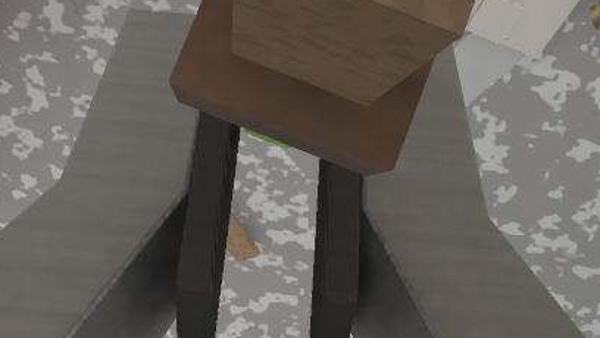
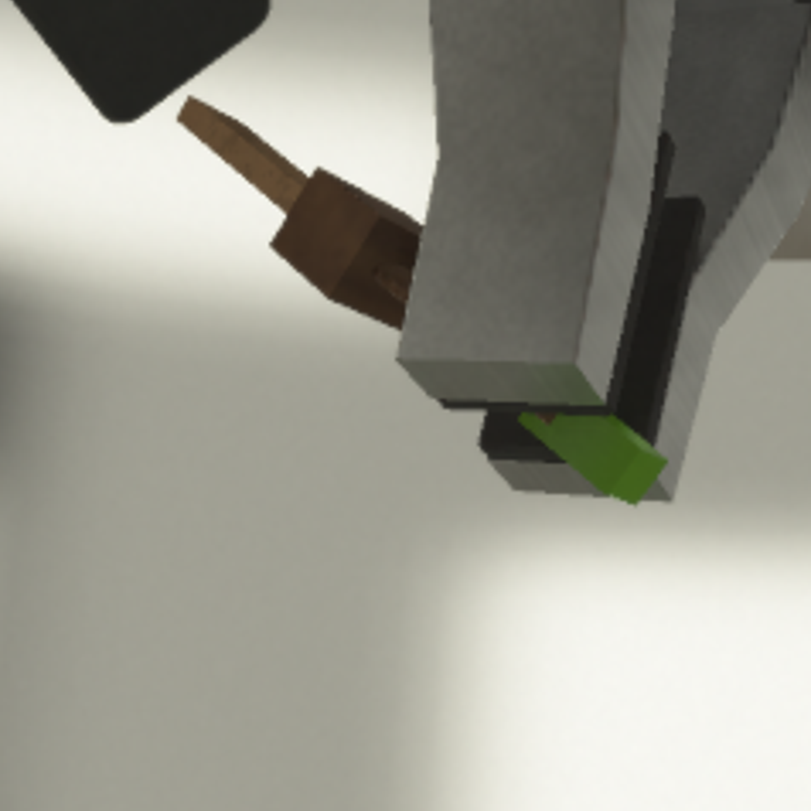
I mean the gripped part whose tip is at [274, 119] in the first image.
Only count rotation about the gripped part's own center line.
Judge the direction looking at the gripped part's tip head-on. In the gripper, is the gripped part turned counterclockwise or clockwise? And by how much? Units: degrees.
Counterclockwise, 16 degrees

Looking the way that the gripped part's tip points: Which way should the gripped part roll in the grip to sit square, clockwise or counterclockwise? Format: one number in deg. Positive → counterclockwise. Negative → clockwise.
16

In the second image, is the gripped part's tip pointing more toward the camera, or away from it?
Toward
